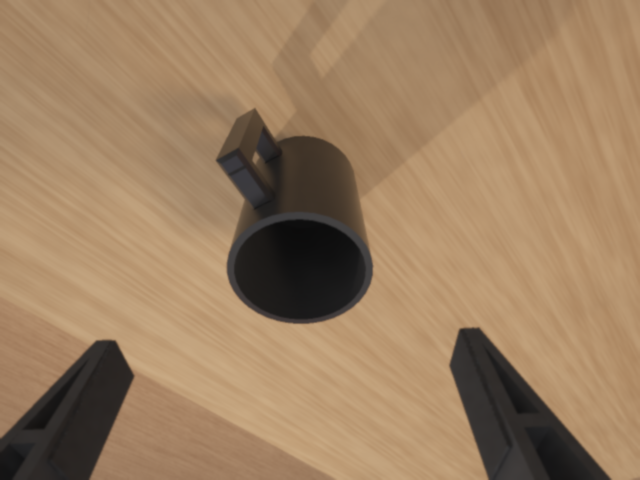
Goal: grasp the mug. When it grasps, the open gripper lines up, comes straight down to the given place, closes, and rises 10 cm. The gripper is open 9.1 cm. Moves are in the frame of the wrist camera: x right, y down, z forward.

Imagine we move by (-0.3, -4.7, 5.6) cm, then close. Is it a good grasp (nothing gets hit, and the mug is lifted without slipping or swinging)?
No.
